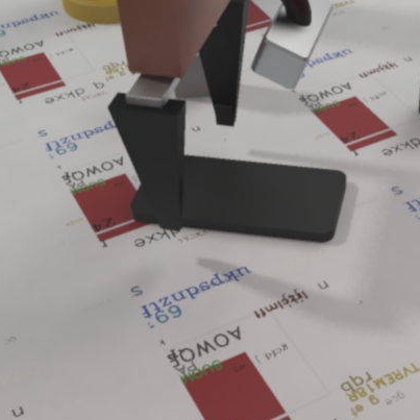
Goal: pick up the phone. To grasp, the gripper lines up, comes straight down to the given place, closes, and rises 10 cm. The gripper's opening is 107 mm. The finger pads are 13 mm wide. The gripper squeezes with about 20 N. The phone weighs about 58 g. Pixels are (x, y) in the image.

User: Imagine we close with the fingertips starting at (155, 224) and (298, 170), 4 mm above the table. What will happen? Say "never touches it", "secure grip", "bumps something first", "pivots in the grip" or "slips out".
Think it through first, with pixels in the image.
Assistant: Way in: a finger hits the phone at (299, 166).
Answer: bumps something first
